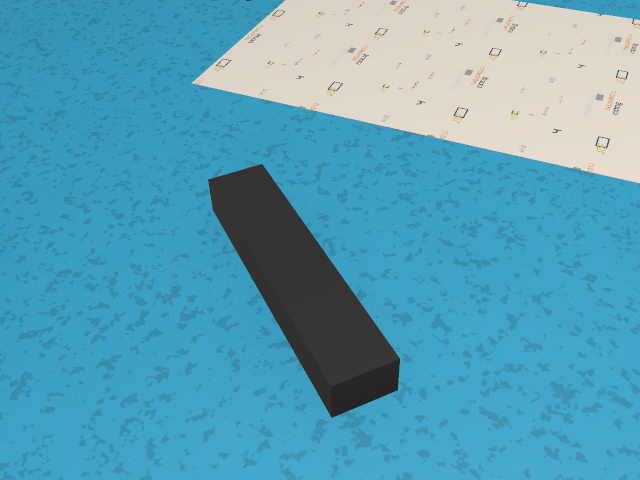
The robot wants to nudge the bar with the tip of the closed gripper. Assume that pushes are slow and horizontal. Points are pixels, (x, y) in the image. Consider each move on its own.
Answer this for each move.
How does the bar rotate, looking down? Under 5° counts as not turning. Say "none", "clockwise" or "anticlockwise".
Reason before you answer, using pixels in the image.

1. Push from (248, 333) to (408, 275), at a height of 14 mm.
Center of mass: (292, 273)
Looking along the push, its line passes 29 mm right of the center of mass.
Pushing on the right turns it counterclockwise.
Answer: anticlockwise

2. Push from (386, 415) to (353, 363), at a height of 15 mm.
Center of mass: (292, 273)
The line of the push goes through the center of mass.
That leaves almost no lever to turn it.
Answer: none

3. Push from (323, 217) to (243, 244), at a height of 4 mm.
Center of mass: (292, 273)
Looking along the push, its line passes 36 mm right of the center of mass.
Pushing on the right turns it counterclockwise.
Answer: anticlockwise

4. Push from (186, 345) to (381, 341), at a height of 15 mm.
Center of mass: (292, 273)
Looking along the push, its line passes 46 mm right of the center of mass.
Pushing on the right turns it counterclockwise.
Answer: anticlockwise

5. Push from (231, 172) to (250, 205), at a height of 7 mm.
Center of mass: (292, 273)
The line of the push goes through the center of mass.
That leaves almost no lever to turn it.
Answer: none
